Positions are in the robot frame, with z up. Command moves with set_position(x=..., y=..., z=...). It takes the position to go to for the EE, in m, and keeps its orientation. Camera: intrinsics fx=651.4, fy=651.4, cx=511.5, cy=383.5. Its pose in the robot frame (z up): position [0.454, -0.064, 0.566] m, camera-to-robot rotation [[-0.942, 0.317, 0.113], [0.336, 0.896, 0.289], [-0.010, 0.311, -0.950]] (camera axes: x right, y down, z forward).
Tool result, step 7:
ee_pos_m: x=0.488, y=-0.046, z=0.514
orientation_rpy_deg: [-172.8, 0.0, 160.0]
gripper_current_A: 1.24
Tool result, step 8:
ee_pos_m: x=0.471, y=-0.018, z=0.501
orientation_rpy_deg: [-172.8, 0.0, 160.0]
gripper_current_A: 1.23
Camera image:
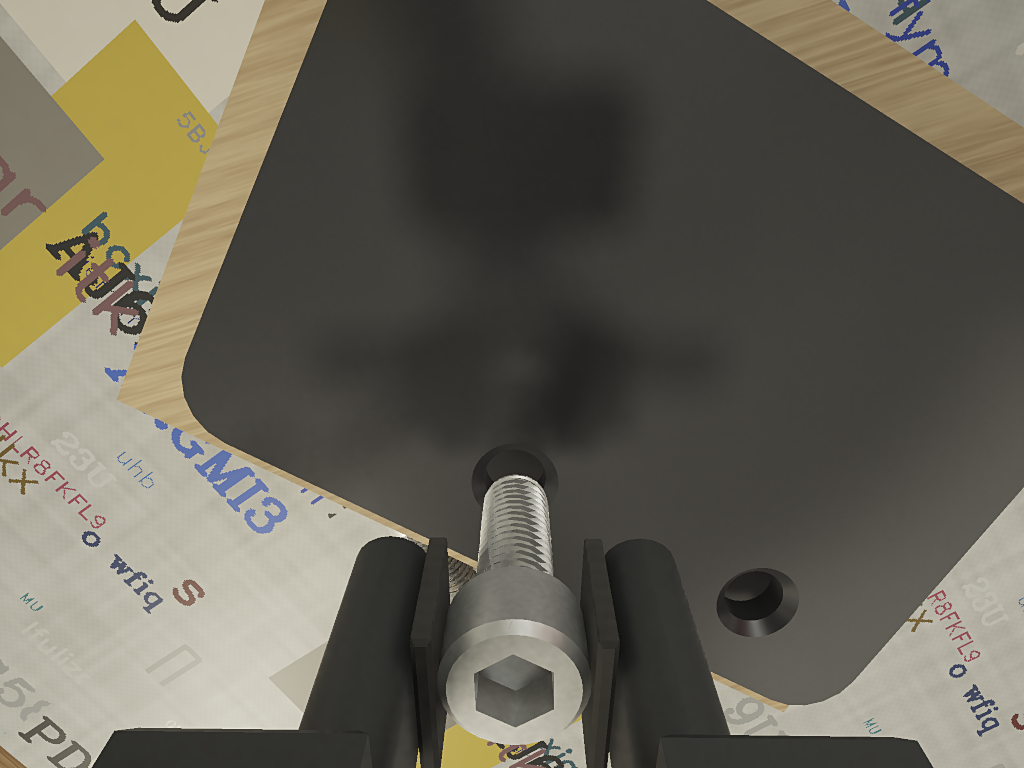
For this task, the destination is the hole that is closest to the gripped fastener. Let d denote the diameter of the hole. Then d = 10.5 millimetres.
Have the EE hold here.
set_position(x=0.471, y=-0.018, z=0.501)

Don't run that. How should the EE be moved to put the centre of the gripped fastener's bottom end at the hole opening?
set_position(x=0.471, y=-0.017, z=0.493)
